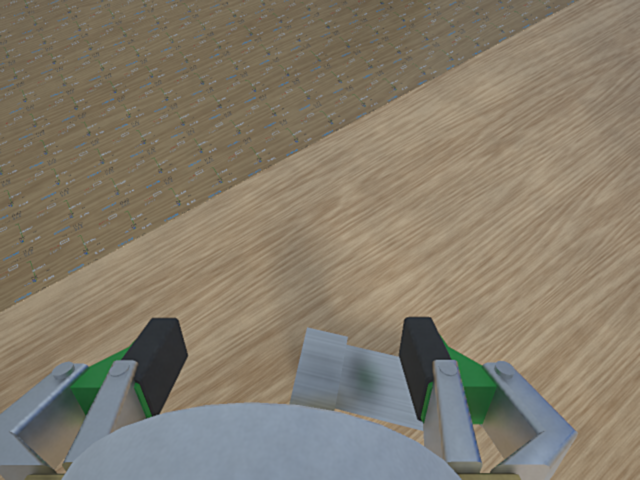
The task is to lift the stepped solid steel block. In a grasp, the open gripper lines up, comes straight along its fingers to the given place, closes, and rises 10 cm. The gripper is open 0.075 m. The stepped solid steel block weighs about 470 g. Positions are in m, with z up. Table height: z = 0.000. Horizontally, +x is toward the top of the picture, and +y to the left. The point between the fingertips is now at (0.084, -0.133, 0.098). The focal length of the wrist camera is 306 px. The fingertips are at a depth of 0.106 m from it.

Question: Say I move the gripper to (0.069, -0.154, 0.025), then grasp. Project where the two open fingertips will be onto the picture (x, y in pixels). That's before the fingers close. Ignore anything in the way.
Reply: (272, 380) and (410, 380)

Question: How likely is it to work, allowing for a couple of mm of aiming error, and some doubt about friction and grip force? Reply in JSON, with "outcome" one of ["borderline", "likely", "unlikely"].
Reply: {"outcome": "likely"}

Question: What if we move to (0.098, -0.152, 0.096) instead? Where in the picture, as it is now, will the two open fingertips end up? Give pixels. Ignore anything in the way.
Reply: (244, 301) and (447, 300)

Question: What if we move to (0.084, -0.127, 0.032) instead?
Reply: (222, 349) and (359, 349)

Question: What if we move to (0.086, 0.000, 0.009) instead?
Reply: (29, 349) and (150, 348)

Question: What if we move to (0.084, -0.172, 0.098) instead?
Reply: (297, 337) and (514, 336)
